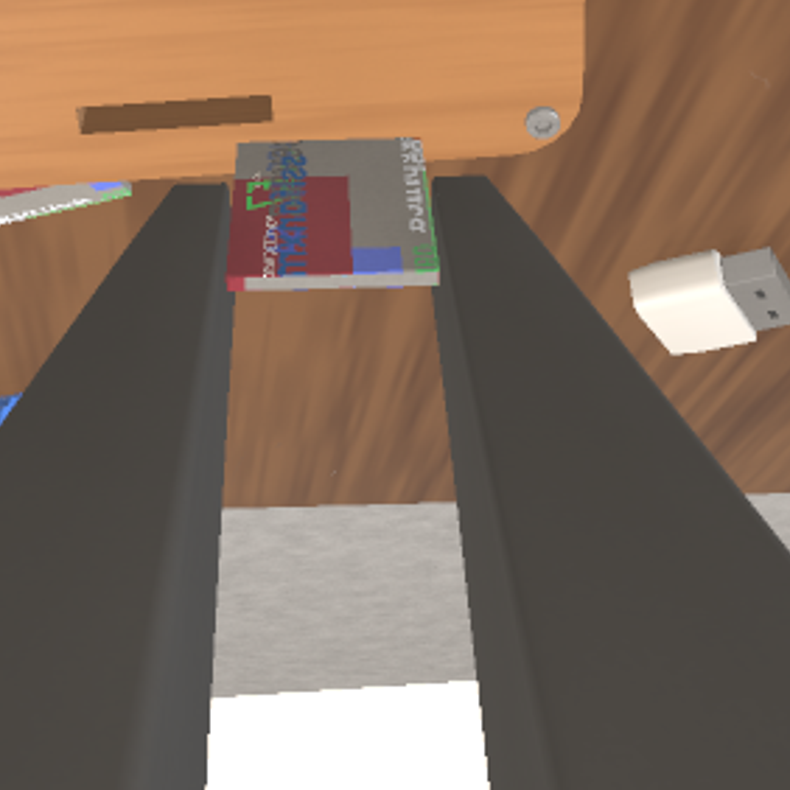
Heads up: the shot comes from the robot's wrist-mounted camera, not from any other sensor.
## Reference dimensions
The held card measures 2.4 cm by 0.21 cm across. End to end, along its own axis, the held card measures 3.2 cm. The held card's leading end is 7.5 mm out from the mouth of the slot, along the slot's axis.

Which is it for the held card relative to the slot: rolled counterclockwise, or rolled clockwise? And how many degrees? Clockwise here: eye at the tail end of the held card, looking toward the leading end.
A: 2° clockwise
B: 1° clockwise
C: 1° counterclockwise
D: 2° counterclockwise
A
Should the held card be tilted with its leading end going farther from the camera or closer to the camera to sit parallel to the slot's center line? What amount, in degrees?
Closer, 7°
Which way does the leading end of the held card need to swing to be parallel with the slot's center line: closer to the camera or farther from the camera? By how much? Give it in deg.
Closer, 7°
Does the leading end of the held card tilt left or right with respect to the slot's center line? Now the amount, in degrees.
Right, 1°
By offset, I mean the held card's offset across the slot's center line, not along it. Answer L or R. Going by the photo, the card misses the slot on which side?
R
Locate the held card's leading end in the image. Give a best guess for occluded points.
(329, 146)
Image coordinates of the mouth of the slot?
(175, 114)
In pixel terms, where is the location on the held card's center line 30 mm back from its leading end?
(332, 271)
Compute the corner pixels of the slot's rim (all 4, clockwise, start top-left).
(75, 107), (270, 94), (273, 121), (80, 134)
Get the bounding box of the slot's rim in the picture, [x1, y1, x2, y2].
[75, 94, 273, 134]
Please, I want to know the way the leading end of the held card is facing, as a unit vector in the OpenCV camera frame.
[-0.02, -0.39, 0.92]
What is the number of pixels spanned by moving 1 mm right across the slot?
7.4
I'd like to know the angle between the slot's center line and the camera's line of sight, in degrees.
34°
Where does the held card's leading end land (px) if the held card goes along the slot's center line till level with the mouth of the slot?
(328, 114)
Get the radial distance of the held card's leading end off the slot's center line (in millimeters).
20.7 mm
